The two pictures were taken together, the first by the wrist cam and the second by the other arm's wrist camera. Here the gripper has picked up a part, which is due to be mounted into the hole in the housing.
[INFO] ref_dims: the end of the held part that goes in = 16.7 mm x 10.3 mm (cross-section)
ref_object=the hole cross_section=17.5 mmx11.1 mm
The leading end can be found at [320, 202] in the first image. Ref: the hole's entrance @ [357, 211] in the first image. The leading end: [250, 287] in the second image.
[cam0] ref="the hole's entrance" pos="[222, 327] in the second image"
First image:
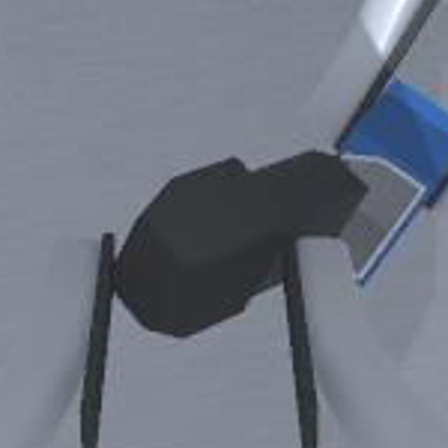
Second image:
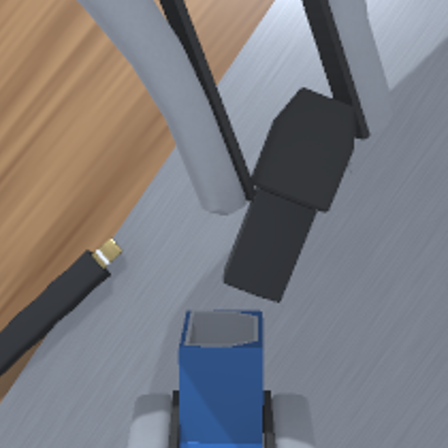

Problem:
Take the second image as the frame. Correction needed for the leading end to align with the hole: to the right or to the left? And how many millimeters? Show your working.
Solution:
Leading end at [250, 287], hole at [222, 327]
Gap along the axis ≈ 8.2 mm
Pushed straight in, it lands at [250, 332]
Its miss has a component of 27.2 px to the right
Scale that way ≈ 5.67 px/mm
Offset = 27.2 / 5.67 = 4.8 mm
=> left, 4.8 mm
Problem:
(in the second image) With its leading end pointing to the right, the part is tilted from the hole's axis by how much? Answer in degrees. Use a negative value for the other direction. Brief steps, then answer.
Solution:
Leading end at [250, 287]
30 mm back along its center line: [317, 120]
If it were straight, that would be at [253, 109]
The difference has a component of 65.5 px to the right
At about 6.1 px/mm, that's 65.5 / 6.1 = 10.7 mm
Its tail end leans asin(10.7 / 30) = 21° that way, so its leading end points to the left
=> -21
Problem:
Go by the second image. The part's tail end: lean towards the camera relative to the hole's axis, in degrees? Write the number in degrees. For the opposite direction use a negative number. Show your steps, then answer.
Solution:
If it were straight, the part would be seen about 73° from end-on
It's seen about 83° from end-on
Its tail end leans 83 - 73 = 10° further from the camera, so its leading end points nearer to the camera
=> -10
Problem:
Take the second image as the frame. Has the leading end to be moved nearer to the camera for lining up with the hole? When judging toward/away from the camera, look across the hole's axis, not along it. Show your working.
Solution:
The second image: leading end at [250, 287], hole at [222, 327]
The first image: leading end at [320, 202], hole at [357, 211]
Let g be the gap along the axis, d the offset away from the second image's camera, and s the offset to the right in the second image
s ≈ 4.8 mm
In the second image it looks 7.0 mm out along the axis: 0.94 g + 0.33 d = 7.0
In the first image it looks 2.1 mm out along the axis: 0.48 g + 0.88 d + 0.02 s = 2.1
Solving: g = 8.2 mm, d = -2.2 mm
=> no
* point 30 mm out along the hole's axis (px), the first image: [290, 303]
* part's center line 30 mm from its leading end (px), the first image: [165, 265]
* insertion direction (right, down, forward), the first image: [0.38, -0.38, 0.84]
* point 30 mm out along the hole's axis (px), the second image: [223, 158]
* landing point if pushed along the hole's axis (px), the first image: [337, 180]
